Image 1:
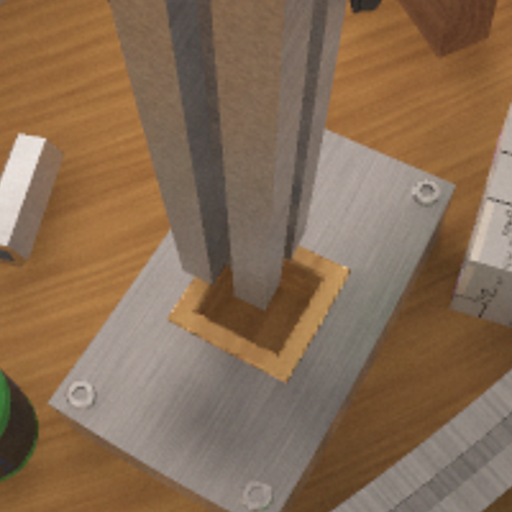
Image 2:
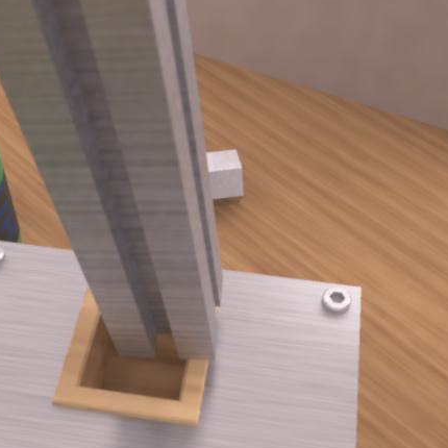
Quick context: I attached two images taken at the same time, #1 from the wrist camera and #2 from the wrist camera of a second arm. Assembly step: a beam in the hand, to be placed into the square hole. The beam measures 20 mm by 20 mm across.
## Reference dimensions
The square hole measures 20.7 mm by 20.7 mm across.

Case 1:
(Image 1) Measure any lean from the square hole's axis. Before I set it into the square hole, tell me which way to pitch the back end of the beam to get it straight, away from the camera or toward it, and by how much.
Away from the camera by 8.8°
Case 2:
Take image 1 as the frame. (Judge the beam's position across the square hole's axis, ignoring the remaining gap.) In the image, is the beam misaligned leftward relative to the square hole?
Yes
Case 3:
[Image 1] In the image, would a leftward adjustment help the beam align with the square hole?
No
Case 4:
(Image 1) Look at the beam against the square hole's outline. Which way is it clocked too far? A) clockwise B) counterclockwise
B
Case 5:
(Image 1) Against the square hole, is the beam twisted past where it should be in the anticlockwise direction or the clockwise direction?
anticlockwise
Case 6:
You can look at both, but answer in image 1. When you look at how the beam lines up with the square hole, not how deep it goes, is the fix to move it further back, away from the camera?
No
